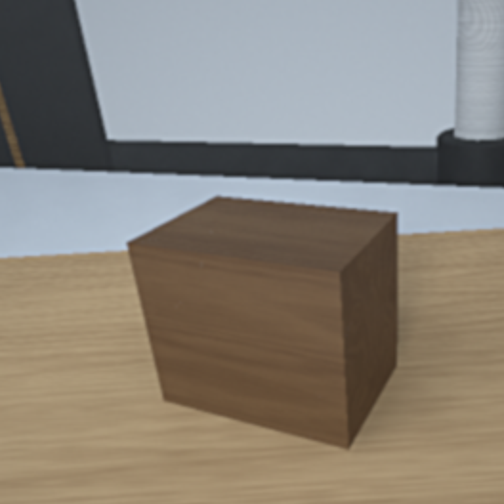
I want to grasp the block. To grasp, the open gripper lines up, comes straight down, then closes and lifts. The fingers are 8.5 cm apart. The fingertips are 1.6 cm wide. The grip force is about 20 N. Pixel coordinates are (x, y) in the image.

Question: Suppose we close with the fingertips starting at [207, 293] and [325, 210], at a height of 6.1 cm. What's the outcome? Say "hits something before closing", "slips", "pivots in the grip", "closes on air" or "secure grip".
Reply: secure grip
